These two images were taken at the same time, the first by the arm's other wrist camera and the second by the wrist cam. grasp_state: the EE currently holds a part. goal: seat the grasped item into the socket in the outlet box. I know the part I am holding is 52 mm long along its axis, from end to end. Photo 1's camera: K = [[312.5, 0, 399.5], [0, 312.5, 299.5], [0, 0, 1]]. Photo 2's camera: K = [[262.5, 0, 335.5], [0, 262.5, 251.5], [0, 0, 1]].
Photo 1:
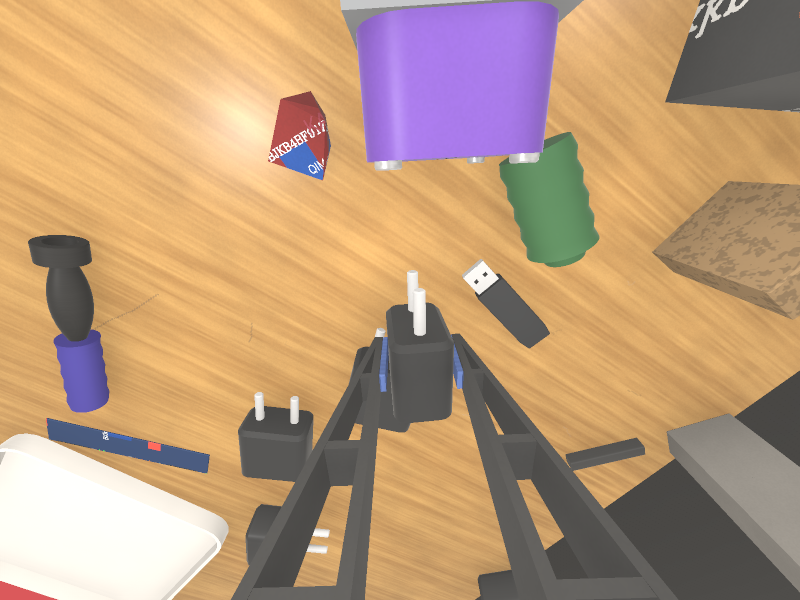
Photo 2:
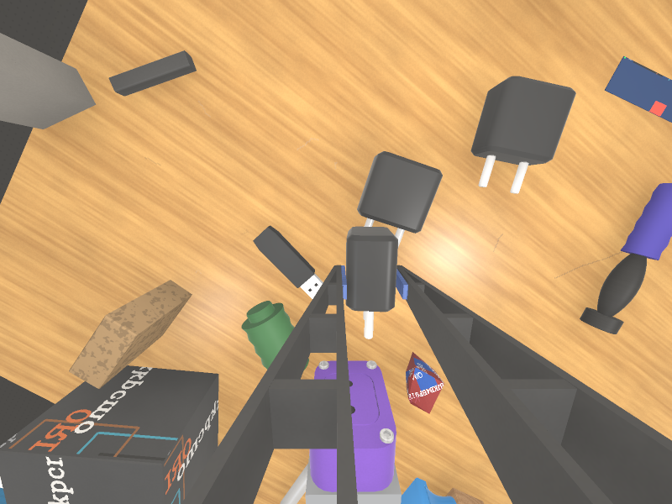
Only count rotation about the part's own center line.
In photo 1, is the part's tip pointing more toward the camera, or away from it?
Toward

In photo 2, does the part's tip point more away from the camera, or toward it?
Away

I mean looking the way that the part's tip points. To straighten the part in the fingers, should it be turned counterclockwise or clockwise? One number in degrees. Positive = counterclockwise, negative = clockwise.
5
